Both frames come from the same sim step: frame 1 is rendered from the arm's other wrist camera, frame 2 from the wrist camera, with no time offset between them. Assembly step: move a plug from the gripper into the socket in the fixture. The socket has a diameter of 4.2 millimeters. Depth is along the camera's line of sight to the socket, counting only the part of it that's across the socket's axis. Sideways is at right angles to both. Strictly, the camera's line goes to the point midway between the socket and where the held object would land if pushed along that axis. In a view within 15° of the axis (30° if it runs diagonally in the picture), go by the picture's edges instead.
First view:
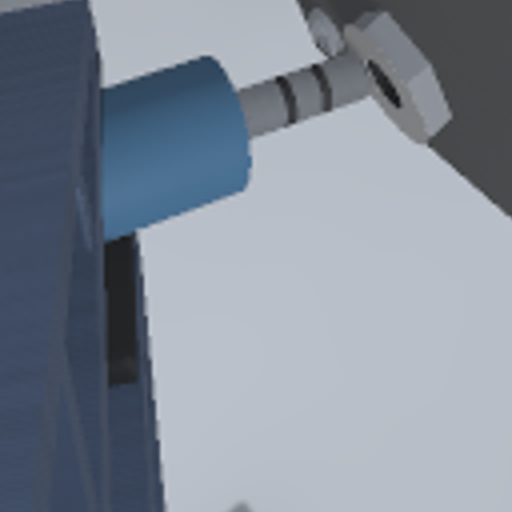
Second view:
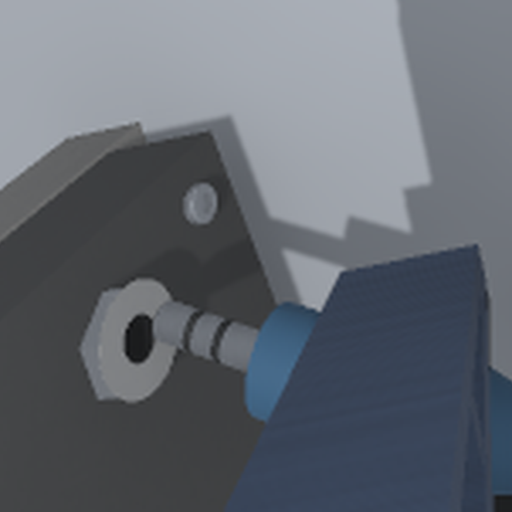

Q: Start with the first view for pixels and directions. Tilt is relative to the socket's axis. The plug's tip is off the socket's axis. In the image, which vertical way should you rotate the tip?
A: Up
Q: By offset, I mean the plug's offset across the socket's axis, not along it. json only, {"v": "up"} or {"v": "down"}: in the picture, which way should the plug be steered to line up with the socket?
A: {"v": "down"}
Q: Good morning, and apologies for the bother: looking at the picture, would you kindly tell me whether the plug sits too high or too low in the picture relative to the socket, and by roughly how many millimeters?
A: Too high, by 1.6 mm
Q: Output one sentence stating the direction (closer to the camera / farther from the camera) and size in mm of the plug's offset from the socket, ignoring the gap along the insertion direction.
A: The plug is 1.9 mm farther from the camera.
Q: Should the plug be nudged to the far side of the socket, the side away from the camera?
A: No
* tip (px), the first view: [361, 73]
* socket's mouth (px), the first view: [384, 83]
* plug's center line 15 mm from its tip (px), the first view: [211, 126]
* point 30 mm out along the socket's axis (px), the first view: [97, 348]
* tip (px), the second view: [160, 319]
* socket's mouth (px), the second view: [139, 338]
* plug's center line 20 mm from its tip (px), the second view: [326, 376]
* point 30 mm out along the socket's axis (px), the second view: [370, 315]
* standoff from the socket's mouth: 0.0006 m
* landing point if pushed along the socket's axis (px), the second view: [156, 319]
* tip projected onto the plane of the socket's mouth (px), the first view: [366, 69]
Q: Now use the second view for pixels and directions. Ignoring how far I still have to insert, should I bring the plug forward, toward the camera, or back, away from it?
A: I should bring it forward.
